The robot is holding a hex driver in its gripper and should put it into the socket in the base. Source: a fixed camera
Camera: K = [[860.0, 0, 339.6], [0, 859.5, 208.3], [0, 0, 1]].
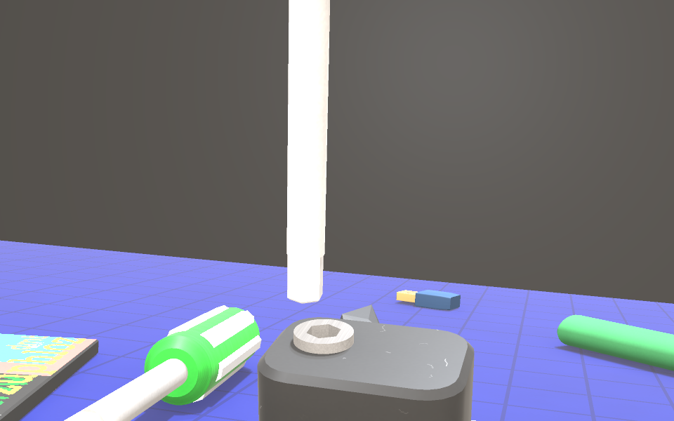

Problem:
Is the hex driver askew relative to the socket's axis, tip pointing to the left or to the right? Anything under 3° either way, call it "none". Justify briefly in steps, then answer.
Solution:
Tip at (305, 297)
50 mm back along its center line: (308, 61)
If it were straight, that would be at (302, 60)
The difference has a component of 5.7 px to the right
At about 5.09 px/mm, that's 5.7 / 5.09 = 1.1 mm
Its rear end leans asin(1.1 / 50) = 1° that way, so its tip points to the left
So: none
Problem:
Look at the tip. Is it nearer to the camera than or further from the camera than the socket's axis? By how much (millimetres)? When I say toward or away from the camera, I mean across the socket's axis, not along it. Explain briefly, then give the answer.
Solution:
Tip at (305, 297), socket at (323, 331)
Gap along the axis ≈ 13.8 mm
Pushed straight in, it lands at (305, 356)
Its miss has a component of 25.3 px nearer to the camera
Scale that way ≈ 1.89 px/mm
Offset = 25.3 / 1.89 = 13.4 mm
So: nearer, 13.4 mm
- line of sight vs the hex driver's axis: 68°
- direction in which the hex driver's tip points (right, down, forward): [-0.03, 0.96, 0.28]
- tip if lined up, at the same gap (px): (323, 275)
